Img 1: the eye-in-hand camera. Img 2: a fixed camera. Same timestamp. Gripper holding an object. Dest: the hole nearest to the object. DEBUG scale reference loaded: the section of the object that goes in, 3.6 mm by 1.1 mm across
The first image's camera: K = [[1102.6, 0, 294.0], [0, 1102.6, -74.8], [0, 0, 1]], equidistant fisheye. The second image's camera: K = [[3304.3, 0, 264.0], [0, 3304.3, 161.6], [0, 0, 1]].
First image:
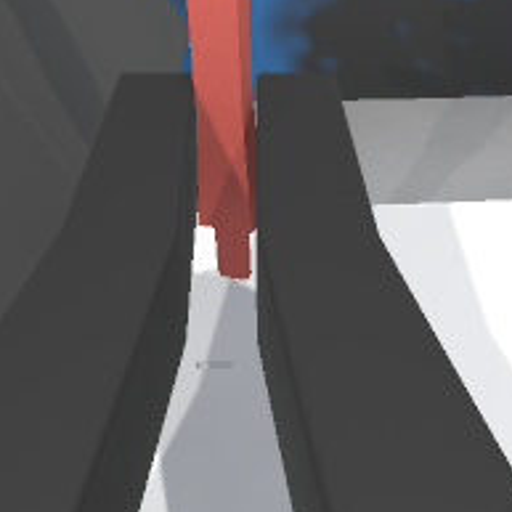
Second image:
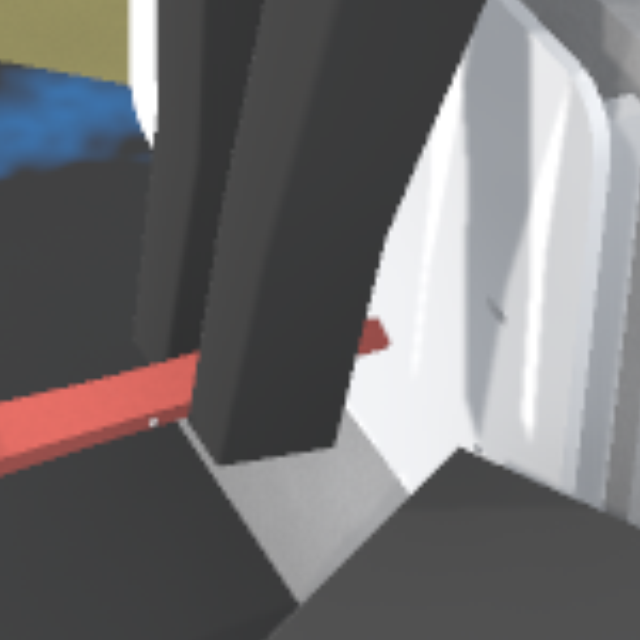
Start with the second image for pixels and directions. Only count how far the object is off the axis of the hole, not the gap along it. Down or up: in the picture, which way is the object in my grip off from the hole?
up
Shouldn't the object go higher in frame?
No
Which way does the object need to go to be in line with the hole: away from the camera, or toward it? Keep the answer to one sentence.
It needs to go toward the camera.
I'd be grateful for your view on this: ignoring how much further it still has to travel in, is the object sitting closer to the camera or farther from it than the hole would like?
farther
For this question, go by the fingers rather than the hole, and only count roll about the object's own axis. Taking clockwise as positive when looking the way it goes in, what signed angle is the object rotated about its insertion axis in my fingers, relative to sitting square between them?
21°
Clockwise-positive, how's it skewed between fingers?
+21°
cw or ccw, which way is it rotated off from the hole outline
cw
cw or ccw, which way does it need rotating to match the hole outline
ccw
